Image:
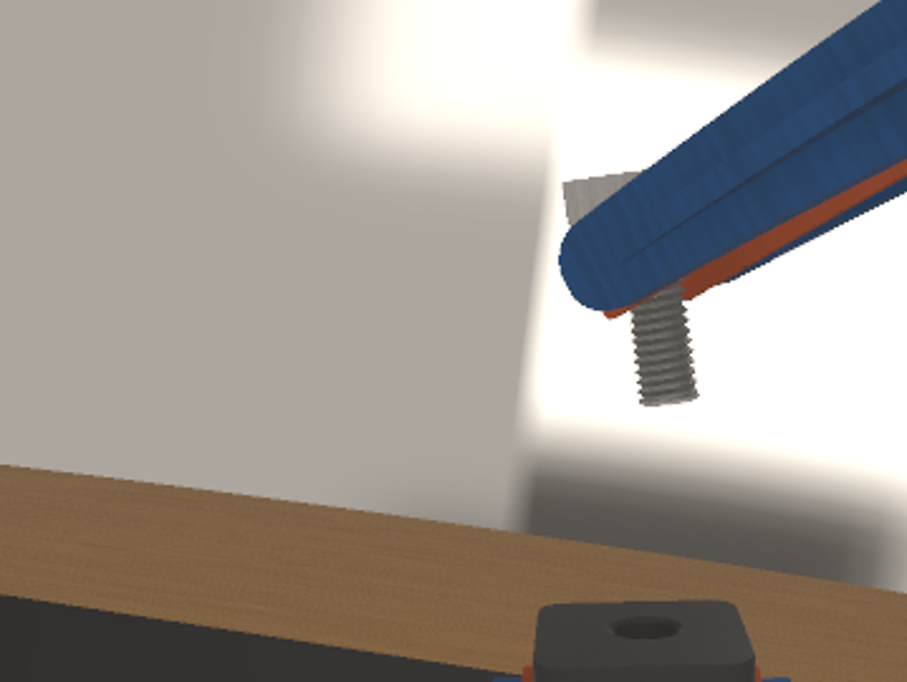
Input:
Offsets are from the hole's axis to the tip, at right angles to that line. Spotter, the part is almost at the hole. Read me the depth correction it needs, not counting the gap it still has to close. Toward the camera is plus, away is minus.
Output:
+5.0 mm
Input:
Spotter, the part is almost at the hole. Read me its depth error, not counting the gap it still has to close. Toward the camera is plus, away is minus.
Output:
-5.0 mm
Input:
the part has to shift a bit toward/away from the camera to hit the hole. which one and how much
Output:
toward, 5.0 mm
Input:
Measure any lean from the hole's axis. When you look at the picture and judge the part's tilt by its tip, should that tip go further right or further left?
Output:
The tip should go further left.
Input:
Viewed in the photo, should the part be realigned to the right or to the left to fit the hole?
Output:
Left
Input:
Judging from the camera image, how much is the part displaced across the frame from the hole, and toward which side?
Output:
3.3 mm toward the right
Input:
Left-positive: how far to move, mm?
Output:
3.3 mm
